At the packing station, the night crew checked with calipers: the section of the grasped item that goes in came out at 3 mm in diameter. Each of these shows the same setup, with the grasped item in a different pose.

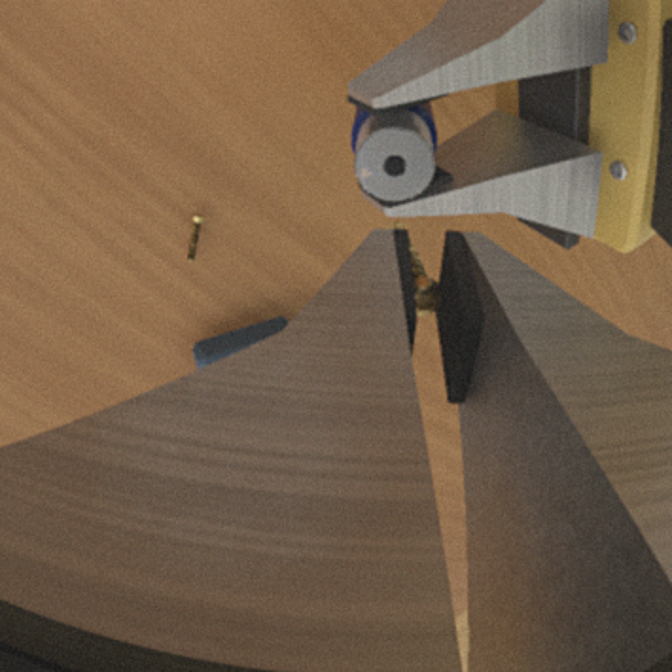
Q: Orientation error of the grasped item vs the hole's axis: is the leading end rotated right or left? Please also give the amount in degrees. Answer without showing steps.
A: Left, 11.5°
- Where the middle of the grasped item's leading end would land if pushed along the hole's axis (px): (395, 160)

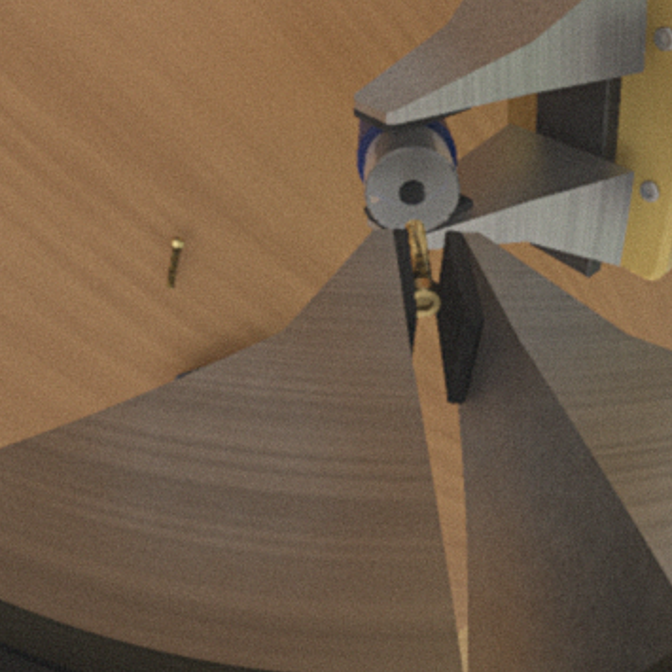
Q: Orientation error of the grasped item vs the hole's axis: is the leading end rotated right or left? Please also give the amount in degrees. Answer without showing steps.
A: Right, 0.6°
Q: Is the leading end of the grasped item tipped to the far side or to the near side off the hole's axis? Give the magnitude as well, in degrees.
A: Near side, 2.7°
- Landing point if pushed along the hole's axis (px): (411, 201)

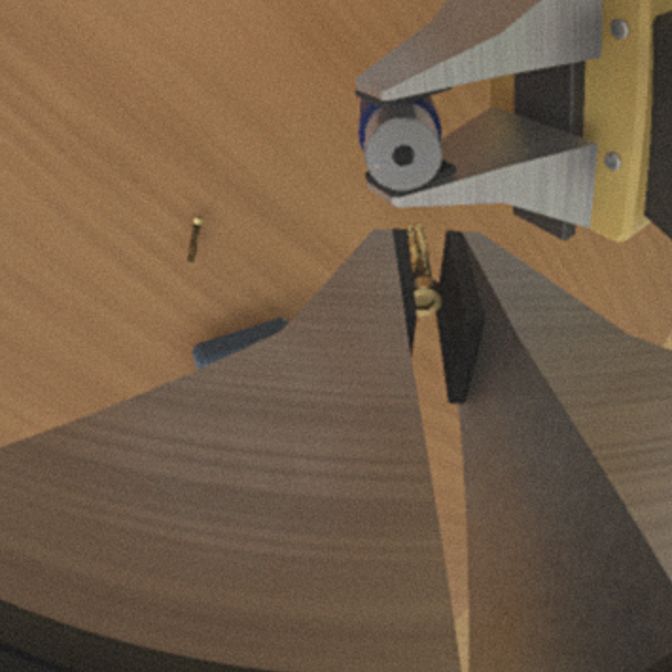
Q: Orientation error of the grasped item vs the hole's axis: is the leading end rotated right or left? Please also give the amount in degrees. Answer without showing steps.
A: 0.0°
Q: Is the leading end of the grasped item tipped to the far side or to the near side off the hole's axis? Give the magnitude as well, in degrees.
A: 0.0°
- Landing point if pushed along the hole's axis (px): (403, 155)

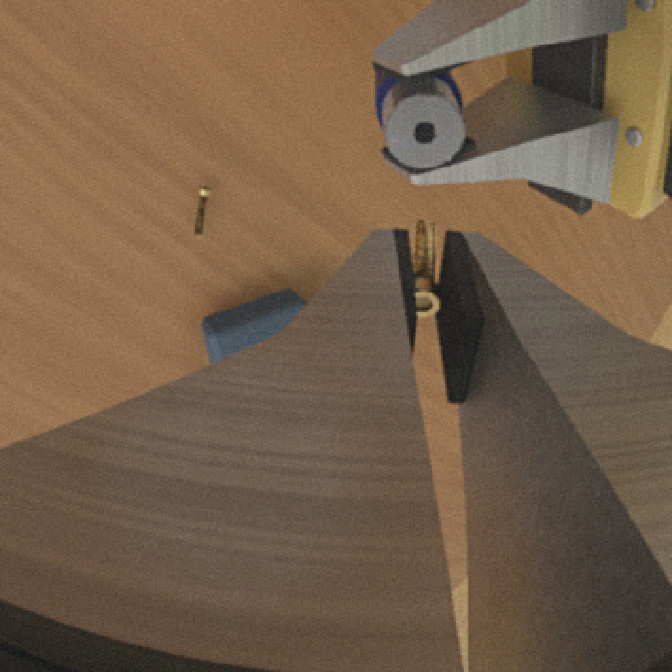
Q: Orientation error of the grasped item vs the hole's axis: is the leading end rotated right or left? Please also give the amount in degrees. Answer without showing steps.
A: Right, 5.7°
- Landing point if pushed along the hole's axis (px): (413, 146)
